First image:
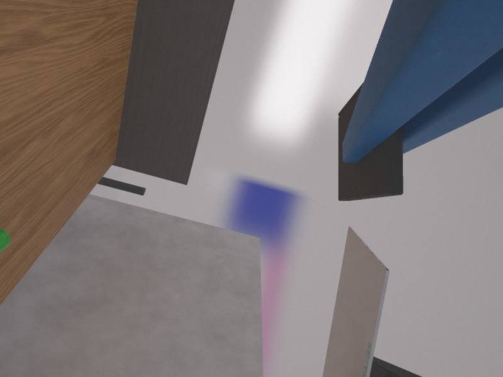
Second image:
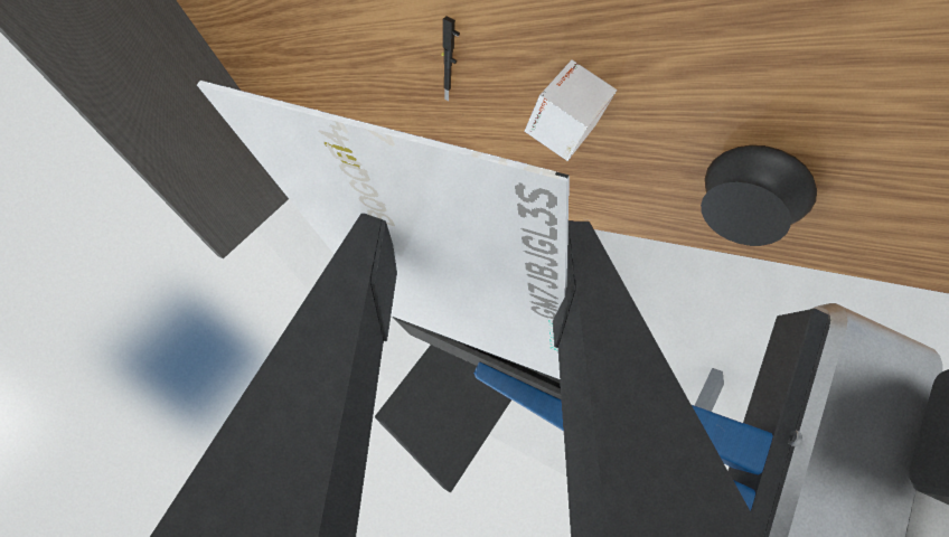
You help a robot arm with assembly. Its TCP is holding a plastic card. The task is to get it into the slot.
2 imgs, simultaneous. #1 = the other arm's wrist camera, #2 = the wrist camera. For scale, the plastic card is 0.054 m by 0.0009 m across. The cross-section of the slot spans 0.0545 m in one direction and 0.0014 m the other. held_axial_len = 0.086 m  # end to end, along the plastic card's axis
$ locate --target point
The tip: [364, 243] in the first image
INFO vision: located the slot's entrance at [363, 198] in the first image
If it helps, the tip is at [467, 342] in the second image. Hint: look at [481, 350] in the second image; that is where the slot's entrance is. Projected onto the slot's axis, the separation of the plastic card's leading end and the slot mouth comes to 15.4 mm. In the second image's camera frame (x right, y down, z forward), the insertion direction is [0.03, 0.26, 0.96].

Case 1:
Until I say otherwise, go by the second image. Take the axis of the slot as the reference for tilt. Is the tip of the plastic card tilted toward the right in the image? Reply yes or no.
yes
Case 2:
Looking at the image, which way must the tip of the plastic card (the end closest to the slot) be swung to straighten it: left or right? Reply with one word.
left
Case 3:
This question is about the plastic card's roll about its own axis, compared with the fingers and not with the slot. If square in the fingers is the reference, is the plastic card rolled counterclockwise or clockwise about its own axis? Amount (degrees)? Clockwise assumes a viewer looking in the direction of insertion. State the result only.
21.7° clockwise
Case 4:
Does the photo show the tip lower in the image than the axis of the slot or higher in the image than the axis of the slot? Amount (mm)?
0.2 mm higher
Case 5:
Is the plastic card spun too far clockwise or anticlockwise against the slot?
anticlockwise
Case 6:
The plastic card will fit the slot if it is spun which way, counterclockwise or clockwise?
clockwise
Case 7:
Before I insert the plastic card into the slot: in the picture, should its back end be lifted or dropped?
Dropped
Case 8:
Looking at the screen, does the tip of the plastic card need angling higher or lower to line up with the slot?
Higher
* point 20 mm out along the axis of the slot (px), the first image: [363, 258]
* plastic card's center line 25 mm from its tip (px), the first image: [352, 311]
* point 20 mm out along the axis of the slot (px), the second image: [480, 341]
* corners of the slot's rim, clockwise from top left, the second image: [403, 311], [565, 385], [563, 390], [401, 316]
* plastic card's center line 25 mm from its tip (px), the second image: [450, 307]
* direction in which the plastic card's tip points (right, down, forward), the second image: [0.14, 0.44, 0.88]
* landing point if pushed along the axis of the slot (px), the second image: [469, 349]
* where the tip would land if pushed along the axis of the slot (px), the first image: [364, 199]
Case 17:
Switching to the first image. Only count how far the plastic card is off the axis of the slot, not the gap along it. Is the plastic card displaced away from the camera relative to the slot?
Yes
